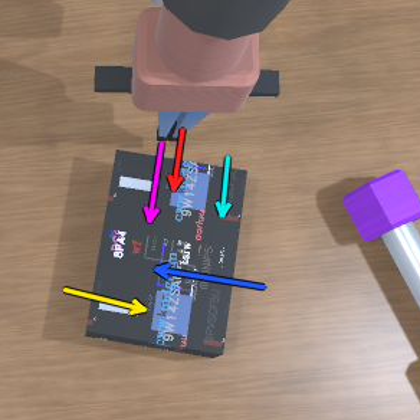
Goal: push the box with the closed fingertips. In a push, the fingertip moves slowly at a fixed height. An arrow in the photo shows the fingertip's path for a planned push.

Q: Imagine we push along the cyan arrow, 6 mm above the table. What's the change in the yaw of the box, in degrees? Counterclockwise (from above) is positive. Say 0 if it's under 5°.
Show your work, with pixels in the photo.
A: The push goes from (228, 157) to (222, 215).
In the photo, it goes mostly down.
The center of mass is at (165, 254). Projected to the push's height, it's at (163, 258).
The push's line passes right of the center of mass.
Pushing down, right of the center of mass, turns it clockwise.
Answer: -12
